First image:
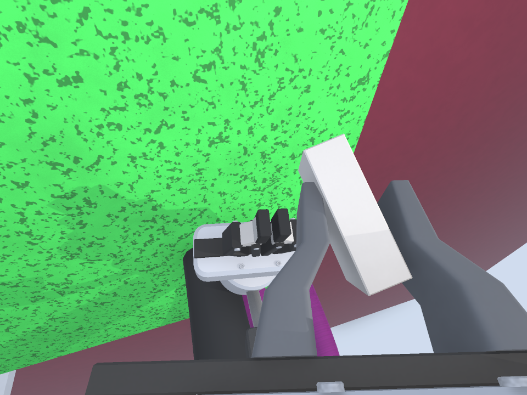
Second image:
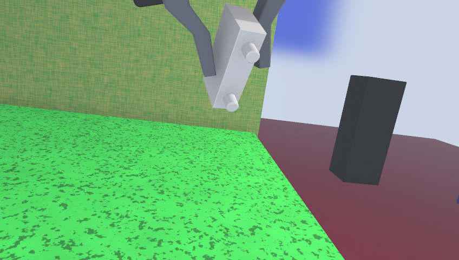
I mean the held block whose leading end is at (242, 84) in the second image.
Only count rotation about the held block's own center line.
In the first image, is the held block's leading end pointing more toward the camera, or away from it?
away
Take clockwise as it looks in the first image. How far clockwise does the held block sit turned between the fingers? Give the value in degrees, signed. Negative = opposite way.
-21
